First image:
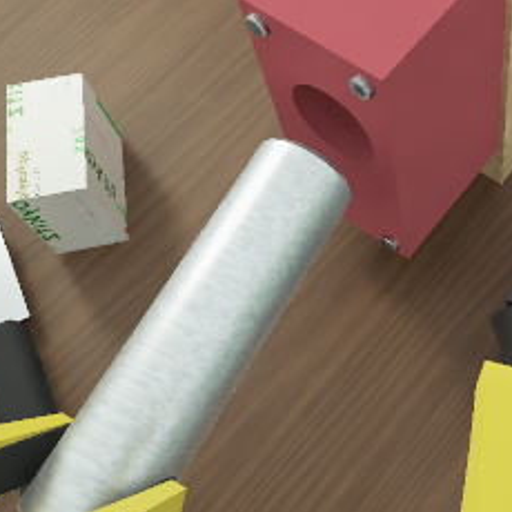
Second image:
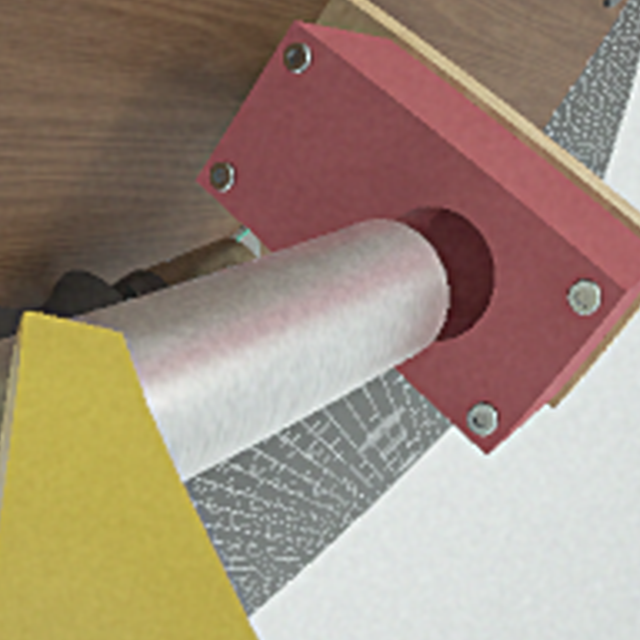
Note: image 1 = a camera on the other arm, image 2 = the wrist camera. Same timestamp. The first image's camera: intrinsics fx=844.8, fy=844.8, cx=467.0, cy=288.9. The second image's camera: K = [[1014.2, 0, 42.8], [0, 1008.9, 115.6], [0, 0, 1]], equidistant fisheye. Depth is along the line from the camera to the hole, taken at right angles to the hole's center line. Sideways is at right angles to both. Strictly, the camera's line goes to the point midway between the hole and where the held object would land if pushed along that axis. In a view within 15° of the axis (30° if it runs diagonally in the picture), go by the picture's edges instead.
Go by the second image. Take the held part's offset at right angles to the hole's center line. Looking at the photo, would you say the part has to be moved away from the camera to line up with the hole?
No
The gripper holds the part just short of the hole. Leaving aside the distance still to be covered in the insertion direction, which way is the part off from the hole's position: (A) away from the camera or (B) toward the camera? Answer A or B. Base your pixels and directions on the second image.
A
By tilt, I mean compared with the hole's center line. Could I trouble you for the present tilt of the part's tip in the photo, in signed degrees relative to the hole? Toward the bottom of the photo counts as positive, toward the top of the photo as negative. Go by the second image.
-4°
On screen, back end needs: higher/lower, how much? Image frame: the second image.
Higher, 4°
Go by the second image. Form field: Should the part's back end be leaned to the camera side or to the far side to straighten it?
The back end should be leaned 8° to the camera side.
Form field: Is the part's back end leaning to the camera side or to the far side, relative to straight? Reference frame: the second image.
The back end leans 8° to the far side.
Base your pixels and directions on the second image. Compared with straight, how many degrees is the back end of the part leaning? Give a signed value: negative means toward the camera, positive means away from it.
+8°
